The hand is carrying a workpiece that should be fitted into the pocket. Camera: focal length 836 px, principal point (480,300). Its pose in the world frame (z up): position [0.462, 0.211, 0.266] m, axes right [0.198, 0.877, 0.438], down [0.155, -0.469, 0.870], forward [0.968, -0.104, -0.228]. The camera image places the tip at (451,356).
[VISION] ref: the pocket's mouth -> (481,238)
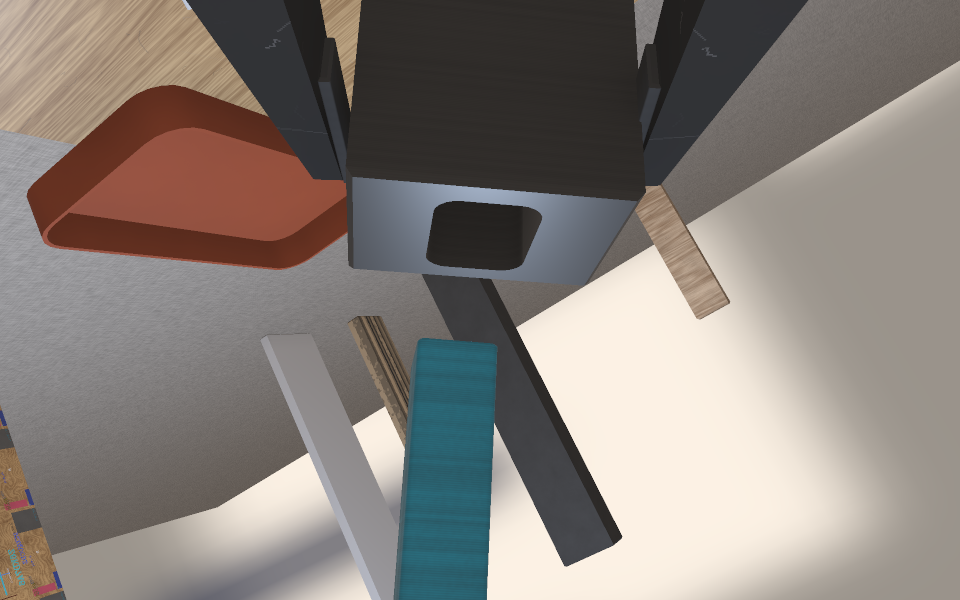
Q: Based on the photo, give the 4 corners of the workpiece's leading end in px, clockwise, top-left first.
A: (418,336), (498,343), (481,373), (410,367)
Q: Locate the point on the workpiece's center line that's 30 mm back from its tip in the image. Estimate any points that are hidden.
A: (440,544)
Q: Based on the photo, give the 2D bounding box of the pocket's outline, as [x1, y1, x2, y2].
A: [424, 198, 547, 272]
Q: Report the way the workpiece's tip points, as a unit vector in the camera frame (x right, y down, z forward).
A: [0.05, -0.95, 0.32]
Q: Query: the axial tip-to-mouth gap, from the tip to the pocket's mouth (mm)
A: 24 mm
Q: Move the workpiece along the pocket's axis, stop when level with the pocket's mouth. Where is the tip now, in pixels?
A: (456,226)
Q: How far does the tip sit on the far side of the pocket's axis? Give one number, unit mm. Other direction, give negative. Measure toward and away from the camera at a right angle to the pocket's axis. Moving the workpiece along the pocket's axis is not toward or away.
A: -5
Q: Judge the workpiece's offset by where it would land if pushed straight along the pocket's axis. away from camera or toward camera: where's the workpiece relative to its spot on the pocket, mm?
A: toward camera, 5 mm
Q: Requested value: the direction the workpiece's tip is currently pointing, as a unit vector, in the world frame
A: [0.17, 0.45, -0.88]
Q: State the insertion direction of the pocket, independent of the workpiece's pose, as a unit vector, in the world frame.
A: [0.23, 0.41, -0.88]
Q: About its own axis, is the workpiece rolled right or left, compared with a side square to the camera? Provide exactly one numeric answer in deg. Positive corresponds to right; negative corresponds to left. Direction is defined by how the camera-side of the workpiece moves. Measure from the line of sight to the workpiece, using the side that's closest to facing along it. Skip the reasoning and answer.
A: 5
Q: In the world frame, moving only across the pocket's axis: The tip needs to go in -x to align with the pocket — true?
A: no
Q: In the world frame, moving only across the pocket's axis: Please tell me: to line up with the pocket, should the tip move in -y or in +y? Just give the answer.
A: +y
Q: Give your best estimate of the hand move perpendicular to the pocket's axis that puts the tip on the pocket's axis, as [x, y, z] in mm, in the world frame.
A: [5.4, 2.5, 2.6]
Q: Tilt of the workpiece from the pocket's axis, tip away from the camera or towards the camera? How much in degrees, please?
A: towards, 4°
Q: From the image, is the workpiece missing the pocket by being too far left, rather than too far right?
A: Yes
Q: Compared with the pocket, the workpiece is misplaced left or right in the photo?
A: Left
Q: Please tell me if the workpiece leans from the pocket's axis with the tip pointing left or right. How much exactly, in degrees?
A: right, 1°
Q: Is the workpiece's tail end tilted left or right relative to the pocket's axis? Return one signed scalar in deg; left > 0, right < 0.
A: 1
